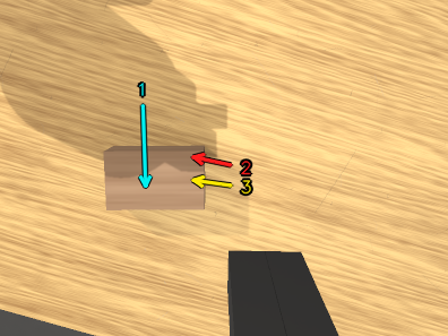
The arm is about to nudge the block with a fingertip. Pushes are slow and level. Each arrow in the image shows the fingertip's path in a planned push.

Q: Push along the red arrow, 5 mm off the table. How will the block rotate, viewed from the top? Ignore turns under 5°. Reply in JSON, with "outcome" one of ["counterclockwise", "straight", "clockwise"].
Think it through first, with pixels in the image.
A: The push goes from [230, 164] to [193, 157].
In the image, it goes mostly left.
The center of mass is at [157, 176].
The push's line passes above the center of mass.
Pushing left, above the center of mass, turns it counterclockwise.
Answer: {"outcome": "counterclockwise"}
